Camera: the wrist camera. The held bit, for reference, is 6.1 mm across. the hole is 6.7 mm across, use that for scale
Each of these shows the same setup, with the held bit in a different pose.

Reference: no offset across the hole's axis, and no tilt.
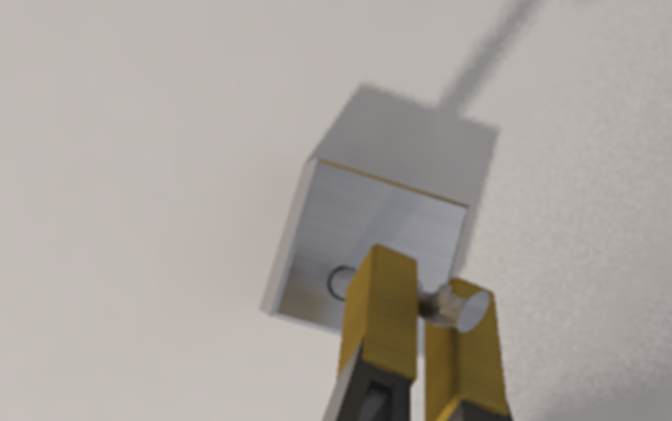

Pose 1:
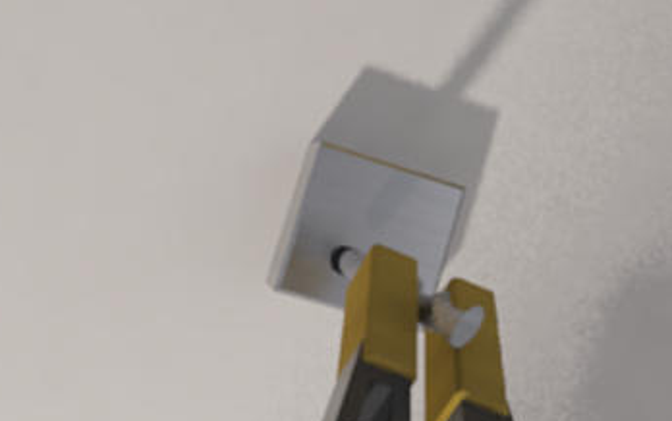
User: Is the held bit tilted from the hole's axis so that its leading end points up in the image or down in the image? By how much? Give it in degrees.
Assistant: 1° up
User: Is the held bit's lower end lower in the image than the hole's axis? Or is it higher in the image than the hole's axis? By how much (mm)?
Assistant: 0 mm
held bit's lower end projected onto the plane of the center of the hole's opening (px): (345, 259)

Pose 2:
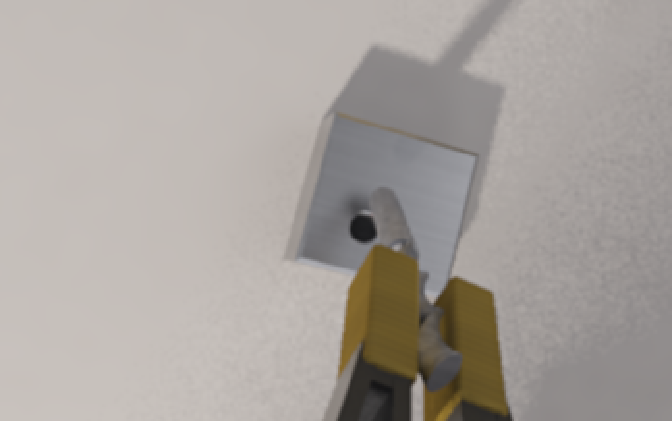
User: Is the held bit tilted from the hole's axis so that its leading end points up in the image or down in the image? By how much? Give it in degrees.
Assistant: 18° up
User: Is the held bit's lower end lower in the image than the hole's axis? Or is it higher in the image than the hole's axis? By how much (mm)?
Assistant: 6 mm higher
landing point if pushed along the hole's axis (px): (369, 202)

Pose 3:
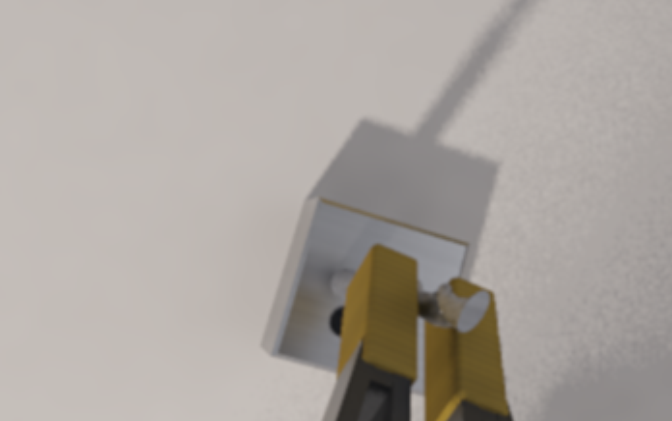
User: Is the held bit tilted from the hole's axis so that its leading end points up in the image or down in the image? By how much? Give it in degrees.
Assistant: 0°
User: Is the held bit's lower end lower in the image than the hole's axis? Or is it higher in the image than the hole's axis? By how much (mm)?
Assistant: 8 mm higher
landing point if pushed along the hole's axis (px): (342, 282)

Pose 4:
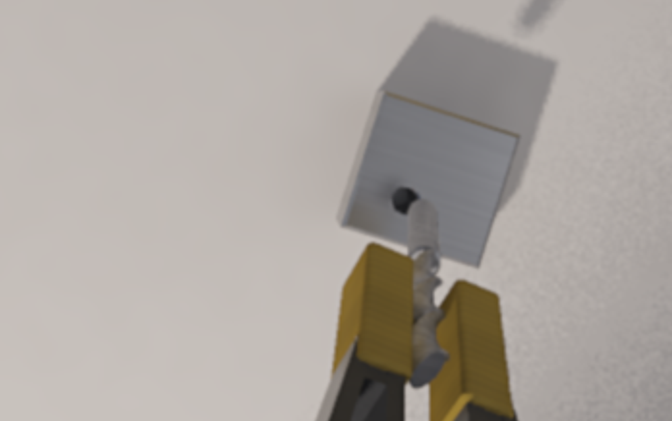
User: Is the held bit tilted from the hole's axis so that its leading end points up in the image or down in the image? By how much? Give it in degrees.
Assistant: 8° up
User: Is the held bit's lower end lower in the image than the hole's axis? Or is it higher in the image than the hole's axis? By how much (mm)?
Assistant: 0 mm
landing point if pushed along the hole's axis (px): (406, 201)

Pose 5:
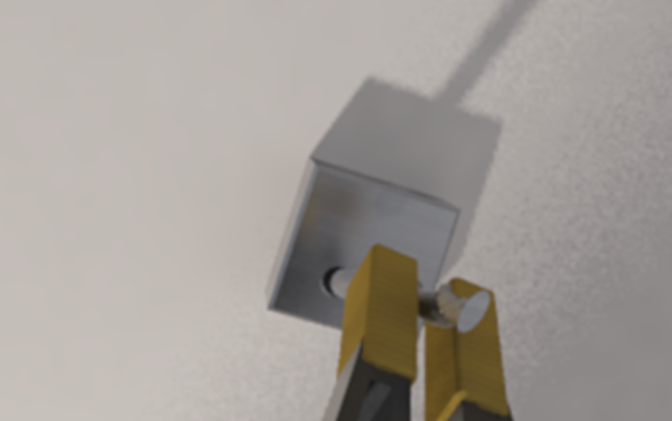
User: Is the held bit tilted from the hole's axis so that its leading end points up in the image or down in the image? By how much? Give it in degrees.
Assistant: 9° down
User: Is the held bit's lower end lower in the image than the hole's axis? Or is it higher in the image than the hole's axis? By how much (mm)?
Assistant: 3 mm higher
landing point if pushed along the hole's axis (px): (338, 269)

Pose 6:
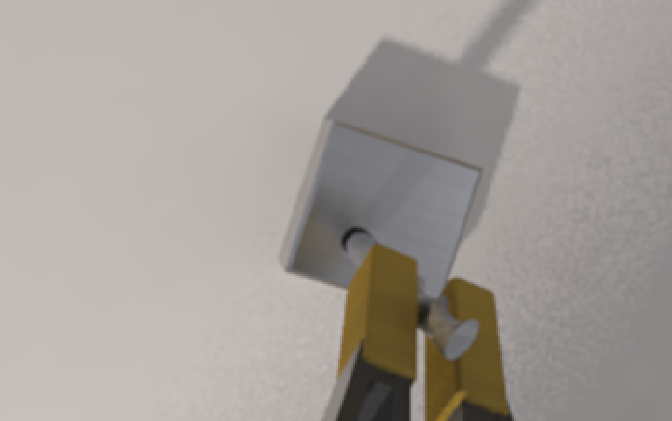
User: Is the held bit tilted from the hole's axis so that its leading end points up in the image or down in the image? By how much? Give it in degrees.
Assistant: 0°
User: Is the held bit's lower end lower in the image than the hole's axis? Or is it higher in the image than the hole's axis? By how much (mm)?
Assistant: 0 mm
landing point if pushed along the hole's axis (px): (356, 242)

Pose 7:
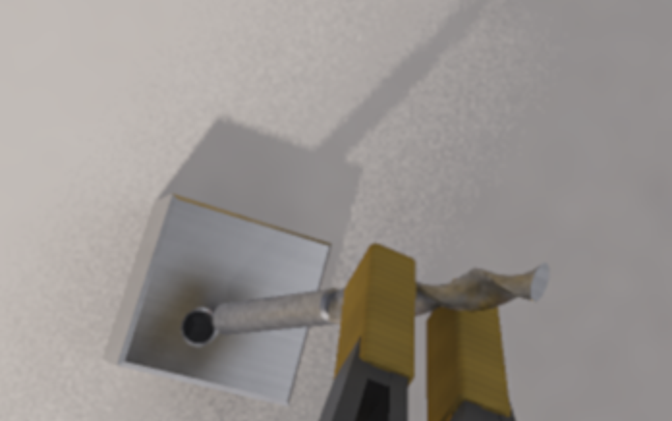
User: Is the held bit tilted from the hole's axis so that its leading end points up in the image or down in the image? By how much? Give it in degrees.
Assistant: 5° down
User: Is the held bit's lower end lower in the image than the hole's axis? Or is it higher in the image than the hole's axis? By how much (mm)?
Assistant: 2 mm higher
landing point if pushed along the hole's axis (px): (219, 318)
